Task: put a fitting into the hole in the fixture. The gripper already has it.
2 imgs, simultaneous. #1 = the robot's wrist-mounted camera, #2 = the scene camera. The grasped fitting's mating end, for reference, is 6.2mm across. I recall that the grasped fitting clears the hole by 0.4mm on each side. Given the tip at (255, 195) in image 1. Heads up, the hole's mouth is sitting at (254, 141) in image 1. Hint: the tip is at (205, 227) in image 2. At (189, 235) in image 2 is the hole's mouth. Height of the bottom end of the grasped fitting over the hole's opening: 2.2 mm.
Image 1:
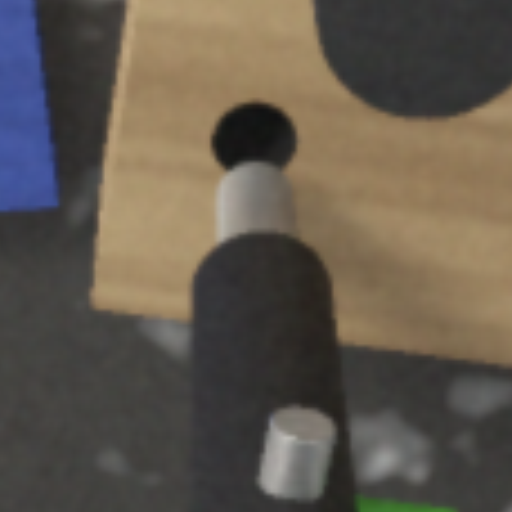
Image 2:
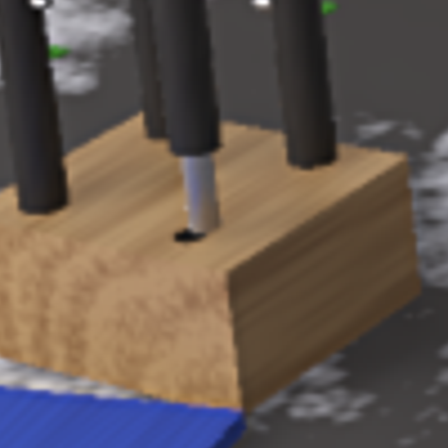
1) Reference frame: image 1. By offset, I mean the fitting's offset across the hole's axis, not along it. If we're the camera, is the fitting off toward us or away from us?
away from us
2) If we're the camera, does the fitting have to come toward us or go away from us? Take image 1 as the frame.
toward us
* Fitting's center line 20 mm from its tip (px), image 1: (262, 315)
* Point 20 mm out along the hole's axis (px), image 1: (261, 255)
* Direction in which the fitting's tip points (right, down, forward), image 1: [0.03, -0.48, 0.88]
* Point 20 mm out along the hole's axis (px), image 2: (177, 139)
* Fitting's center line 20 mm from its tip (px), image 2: (193, 130)
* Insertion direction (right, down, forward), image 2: [0.10, 0.95, 0.30]
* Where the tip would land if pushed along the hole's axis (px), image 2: (206, 237)
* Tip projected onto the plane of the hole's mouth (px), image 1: (254, 184)
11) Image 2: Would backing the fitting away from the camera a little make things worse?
No
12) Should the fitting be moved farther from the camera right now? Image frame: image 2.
Yes
